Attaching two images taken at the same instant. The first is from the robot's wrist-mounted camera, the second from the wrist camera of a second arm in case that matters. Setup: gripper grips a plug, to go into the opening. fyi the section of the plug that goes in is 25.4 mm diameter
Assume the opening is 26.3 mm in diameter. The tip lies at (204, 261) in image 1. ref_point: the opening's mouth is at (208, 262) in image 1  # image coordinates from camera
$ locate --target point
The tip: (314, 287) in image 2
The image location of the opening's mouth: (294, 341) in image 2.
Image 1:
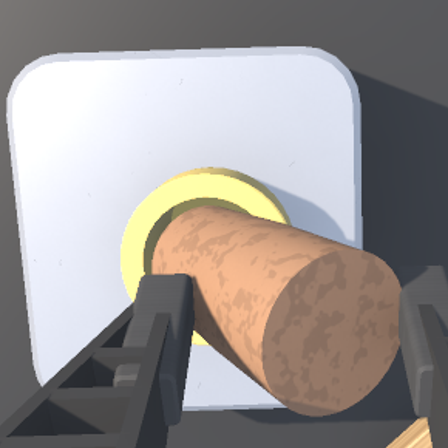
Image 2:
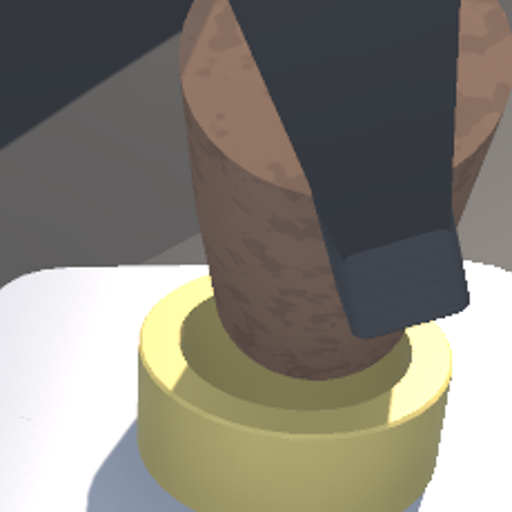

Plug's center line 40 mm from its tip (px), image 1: (323, 327)
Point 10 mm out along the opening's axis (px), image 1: (203, 273)
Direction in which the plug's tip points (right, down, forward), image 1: [-0.55, -0.29, 0.79]
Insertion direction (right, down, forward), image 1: [-0.01, -0.24, 0.97]
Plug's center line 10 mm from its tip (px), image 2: (319, 245)
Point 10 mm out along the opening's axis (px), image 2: (301, 265)
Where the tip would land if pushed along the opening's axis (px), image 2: (308, 341)
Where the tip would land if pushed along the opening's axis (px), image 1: (208, 254)
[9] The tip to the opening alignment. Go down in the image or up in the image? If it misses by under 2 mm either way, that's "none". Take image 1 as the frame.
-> none
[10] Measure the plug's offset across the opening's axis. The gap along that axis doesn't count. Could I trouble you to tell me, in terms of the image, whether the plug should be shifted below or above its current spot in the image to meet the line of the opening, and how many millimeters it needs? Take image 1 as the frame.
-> Below, 1.6 mm
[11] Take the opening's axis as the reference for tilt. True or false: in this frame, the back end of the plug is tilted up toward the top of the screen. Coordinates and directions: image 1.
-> False
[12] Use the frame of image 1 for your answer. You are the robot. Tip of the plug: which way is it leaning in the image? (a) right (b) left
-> b
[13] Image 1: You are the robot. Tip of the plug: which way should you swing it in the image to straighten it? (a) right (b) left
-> a
